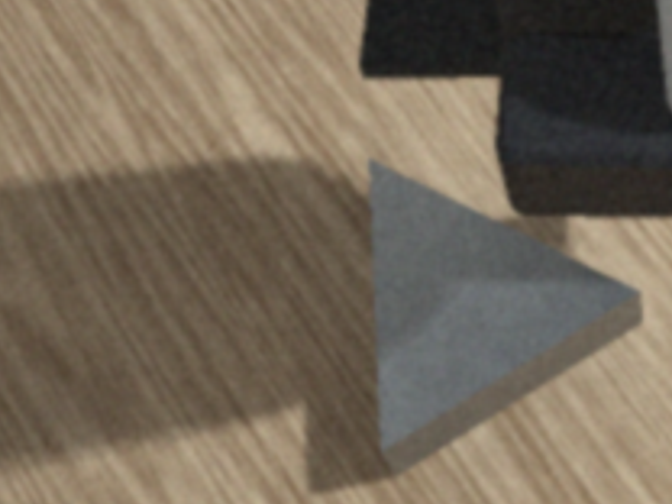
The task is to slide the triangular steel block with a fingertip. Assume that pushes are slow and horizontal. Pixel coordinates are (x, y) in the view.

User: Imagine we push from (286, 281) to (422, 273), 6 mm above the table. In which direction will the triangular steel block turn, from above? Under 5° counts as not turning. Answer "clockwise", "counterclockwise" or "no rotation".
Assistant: clockwise
